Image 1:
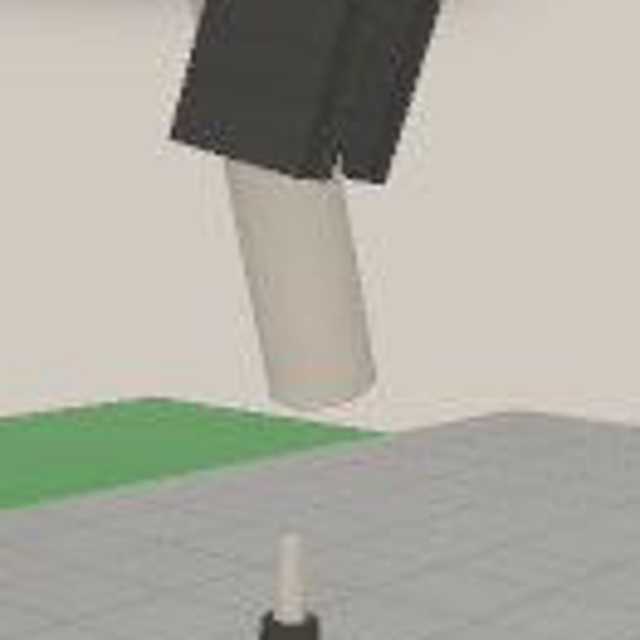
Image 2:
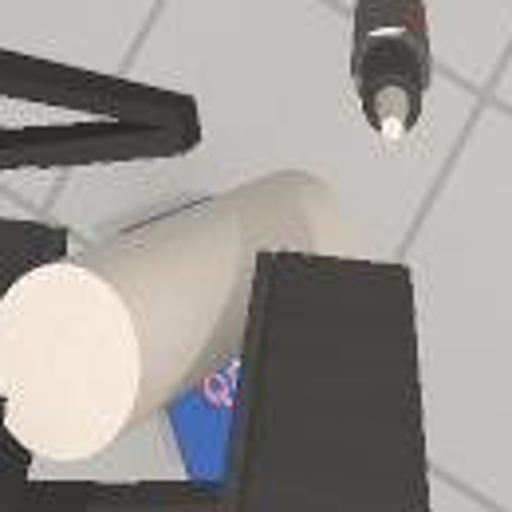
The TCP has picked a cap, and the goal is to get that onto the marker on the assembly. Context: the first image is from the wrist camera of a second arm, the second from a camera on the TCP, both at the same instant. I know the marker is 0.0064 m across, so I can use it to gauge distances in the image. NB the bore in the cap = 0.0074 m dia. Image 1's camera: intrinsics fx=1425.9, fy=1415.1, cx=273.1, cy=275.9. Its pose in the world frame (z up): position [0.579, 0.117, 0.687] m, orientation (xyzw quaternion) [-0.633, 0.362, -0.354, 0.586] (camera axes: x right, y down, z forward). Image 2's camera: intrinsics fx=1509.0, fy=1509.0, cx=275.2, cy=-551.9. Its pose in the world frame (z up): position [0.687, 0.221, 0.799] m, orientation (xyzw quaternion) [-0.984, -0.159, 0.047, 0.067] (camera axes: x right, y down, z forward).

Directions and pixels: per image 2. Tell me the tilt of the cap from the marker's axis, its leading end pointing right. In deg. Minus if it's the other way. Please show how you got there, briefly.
Leading end at (295, 236)
30 mm back along its center line: (134, 321)
If it were straight, that would be at (267, 416)
The difference has a component of 142.3 px left
At about 15.96 px/mm, that's 142.3 / 15.96 = 8.9 mm
Its back end leans asin(8.9 / 30) = 17° that way, so its leading end points right
So: 17
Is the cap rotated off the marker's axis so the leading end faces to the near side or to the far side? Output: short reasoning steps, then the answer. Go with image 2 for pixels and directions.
Leading end at (295, 236)
30 mm back along its center line: (134, 321)
If it were straight, that would be at (267, 416)
The difference has a component of 65.6 px to the near side
At about 17.22 px/mm, that's 65.6 / 17.22 = 3.8 mm
Its back end leans asin(3.8 / 30) = 7° that way, so its leading end points to the far side
So: Far side
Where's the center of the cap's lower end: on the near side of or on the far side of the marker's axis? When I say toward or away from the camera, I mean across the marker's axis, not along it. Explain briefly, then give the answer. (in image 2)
Image 2: leading end at (295, 236), marker at (392, 128)
Image 1: leading end at (323, 387), marker at (292, 538)
Let g be the gap along the axis, d the offset away from image 2's camera, and s the offset to the right in image 2
s ≈ -7.7 mm
In image 2 it looks 8.1 mm out along the axis: 0.27 g + 0.96 d + 0.09 s = 8.1
In image 1 it looks 13.8 mm out along the axis: 0.97 g - 0.06 d + 0.24 s = 13.8
Solving: g = 16.4 mm, d = 4.5 mm
So: Far side
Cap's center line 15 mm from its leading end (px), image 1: (294, 234)
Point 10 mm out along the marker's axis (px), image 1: (294, 438)
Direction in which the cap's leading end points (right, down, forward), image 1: [0.18, 0.93, 0.31]
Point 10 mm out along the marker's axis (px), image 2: (393, 163)
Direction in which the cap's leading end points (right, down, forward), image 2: [0.35, 0.29, 0.89]
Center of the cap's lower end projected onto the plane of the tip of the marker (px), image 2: (305, 171)
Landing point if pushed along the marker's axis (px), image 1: (318, 562)
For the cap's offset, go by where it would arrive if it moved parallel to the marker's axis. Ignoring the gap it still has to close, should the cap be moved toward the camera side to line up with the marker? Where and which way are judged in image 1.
No
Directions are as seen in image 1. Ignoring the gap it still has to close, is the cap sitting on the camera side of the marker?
Yes
